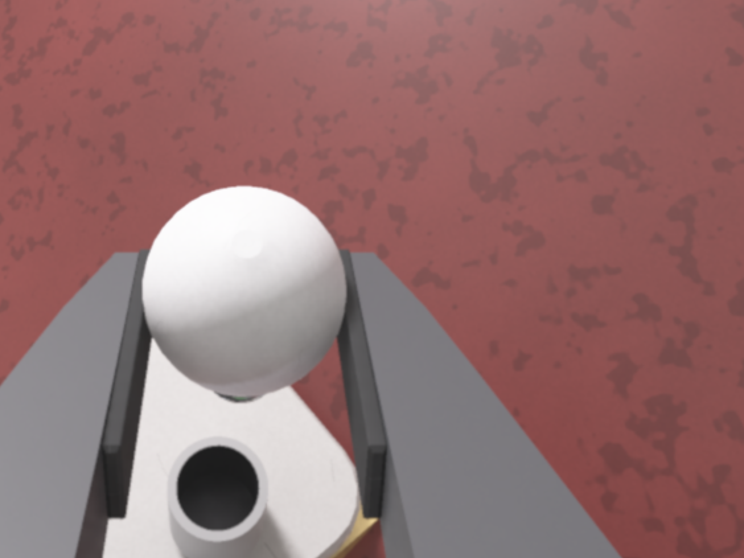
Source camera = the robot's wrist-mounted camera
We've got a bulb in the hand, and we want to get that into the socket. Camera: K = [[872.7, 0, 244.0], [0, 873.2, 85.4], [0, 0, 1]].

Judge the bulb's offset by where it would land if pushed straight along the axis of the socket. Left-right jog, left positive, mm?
2.5 mm
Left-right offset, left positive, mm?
-2.5 mm
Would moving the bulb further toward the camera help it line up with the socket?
Yes
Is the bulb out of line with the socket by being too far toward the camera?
No
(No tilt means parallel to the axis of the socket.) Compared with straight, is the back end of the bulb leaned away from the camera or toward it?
Toward the camera
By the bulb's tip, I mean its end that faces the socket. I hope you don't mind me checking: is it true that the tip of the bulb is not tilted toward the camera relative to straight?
Yes
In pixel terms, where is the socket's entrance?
(217, 486)
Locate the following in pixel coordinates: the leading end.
(240, 364)
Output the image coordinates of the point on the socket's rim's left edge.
(176, 484)
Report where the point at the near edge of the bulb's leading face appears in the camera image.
(238, 404)
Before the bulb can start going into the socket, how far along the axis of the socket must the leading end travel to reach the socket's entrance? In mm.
27.8 mm
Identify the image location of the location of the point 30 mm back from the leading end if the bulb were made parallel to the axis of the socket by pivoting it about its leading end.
(248, 245)
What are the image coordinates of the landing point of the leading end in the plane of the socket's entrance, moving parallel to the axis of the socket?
(235, 443)
